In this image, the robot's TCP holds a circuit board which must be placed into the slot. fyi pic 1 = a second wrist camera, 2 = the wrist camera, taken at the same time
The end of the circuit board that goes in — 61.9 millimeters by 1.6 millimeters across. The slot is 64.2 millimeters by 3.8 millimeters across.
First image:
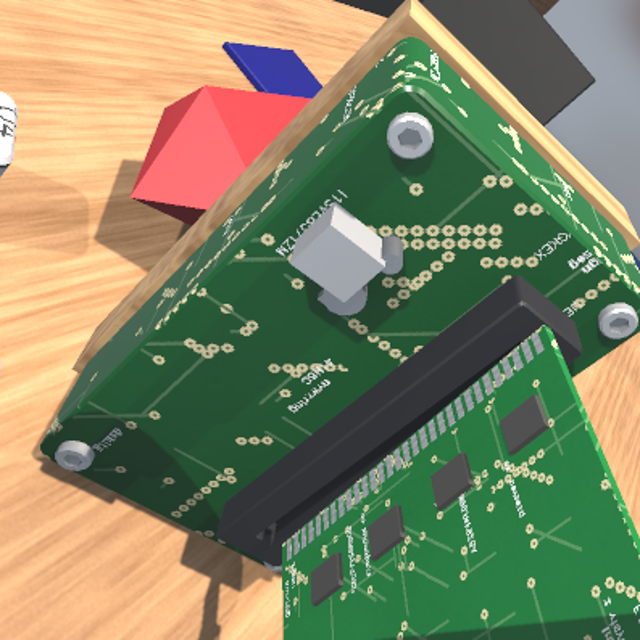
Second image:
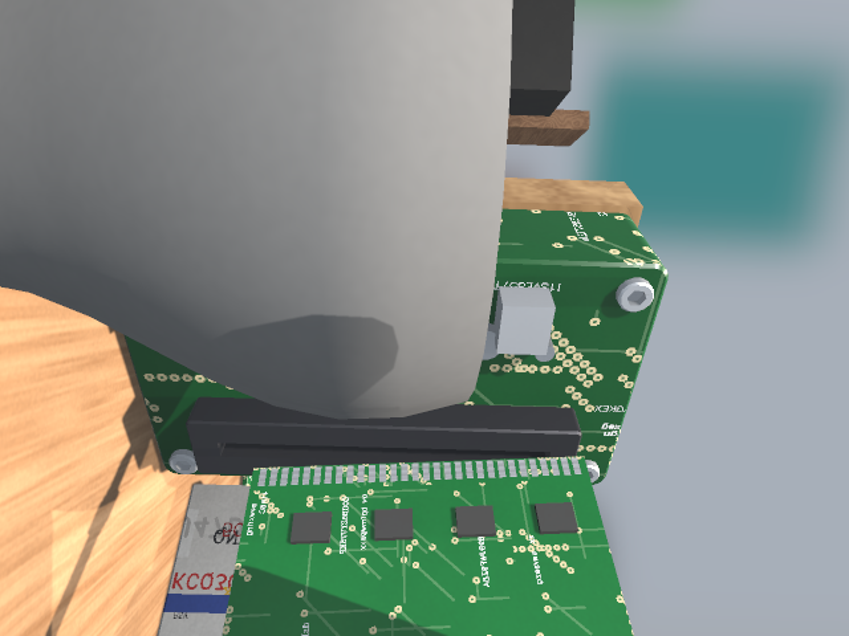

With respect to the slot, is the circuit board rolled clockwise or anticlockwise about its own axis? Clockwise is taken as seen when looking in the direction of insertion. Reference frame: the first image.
anticlockwise

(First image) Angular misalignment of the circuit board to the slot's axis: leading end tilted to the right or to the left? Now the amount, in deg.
left, 8.9 deg

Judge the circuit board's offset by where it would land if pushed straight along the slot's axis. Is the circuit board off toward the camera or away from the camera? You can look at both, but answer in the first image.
toward the camera

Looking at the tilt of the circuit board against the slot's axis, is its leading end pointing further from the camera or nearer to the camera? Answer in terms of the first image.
nearer

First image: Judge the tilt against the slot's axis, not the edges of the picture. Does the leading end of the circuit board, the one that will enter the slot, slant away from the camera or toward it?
toward
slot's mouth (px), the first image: (382, 454)
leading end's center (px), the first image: (404, 445)
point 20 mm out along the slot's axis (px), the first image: (376, 564)
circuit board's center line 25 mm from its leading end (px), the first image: (429, 601)
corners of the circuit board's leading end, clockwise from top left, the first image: (286, 540), (537, 328), (545, 332), (293, 542)
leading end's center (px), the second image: (420, 463)
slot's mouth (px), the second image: (385, 454)
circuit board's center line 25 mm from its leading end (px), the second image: (426, 601)
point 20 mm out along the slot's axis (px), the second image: (378, 545)
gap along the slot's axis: 3.5 mm
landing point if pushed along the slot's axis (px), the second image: (420, 450)
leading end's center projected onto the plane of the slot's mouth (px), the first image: (404, 429)
